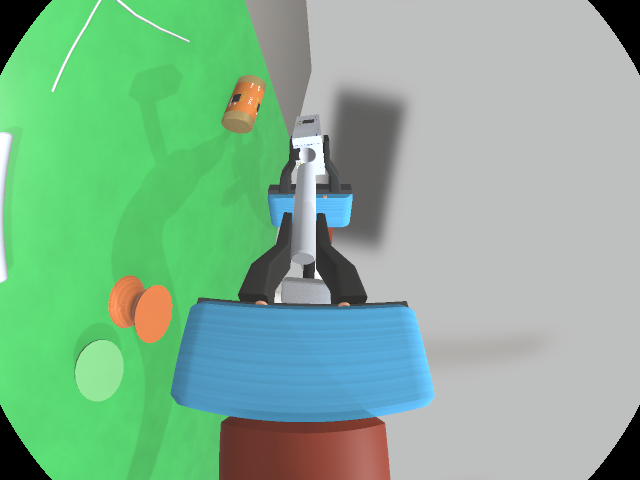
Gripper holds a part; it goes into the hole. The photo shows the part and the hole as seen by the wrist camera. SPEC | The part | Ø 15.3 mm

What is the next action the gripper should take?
Swing the part's rear end 7° to the near side, pivoting on its tip. Then push it straight in.

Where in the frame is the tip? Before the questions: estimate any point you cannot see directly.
(306, 169)

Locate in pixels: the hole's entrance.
(307, 155)

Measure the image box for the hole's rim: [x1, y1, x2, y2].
[299, 148, 315, 162]

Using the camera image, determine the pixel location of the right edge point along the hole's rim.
(315, 155)

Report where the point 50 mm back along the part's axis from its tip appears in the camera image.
(304, 210)

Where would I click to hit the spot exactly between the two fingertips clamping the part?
(304, 225)

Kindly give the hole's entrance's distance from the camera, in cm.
22.0 cm

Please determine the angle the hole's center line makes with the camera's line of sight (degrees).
25°

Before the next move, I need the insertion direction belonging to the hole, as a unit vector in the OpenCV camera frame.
[-0.03, -0.72, 0.69]

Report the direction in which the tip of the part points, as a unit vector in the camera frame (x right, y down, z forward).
[-0.02, -0.80, 0.60]

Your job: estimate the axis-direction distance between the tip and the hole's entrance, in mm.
28.6 mm

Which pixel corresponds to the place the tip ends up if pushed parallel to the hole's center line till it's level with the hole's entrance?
(307, 155)

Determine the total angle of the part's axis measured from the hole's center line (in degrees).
7°
